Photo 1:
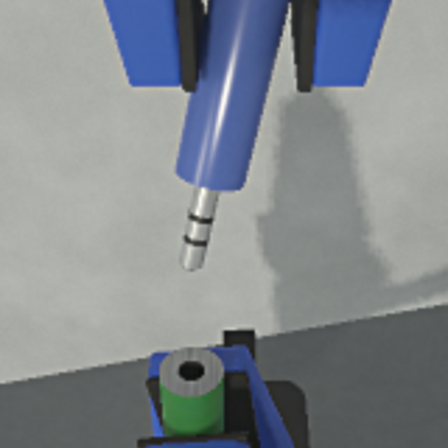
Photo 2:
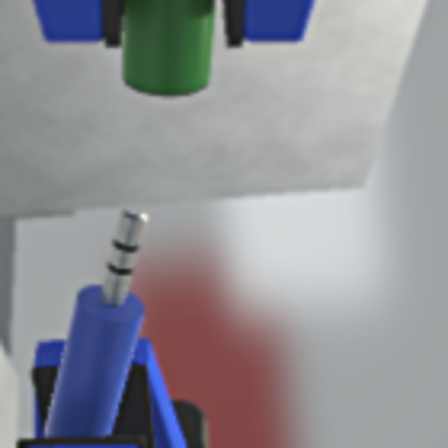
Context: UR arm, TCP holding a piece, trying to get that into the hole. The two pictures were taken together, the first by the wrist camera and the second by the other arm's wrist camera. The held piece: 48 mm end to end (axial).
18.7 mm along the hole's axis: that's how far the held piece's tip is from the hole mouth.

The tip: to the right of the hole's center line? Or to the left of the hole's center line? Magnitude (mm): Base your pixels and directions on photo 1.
right, 0.5 mm

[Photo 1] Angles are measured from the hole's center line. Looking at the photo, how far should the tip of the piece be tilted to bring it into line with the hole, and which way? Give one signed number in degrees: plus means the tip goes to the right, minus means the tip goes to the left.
13°

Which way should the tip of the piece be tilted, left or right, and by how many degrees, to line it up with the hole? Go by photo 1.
Right, 13 degrees

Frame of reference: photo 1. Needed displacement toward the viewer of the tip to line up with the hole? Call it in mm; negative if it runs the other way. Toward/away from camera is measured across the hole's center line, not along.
3.3

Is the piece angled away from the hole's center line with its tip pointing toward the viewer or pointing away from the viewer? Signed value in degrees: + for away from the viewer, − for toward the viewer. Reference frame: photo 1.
-11

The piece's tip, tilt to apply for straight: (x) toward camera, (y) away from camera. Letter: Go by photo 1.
y
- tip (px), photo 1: (190, 266)
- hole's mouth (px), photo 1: (191, 370)
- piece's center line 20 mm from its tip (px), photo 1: (219, 133)
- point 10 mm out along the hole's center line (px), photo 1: (189, 326)
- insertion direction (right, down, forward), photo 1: [-0.02, 0.77, 0.63]
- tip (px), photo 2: (134, 210)
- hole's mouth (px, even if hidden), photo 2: (166, 77)
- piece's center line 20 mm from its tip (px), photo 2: (101, 338)
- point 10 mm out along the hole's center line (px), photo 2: (162, 152)
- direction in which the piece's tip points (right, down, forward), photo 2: [0.24, -0.89, -0.39]
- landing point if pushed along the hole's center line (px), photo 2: (137, 76)
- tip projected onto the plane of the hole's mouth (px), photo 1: (193, 355)
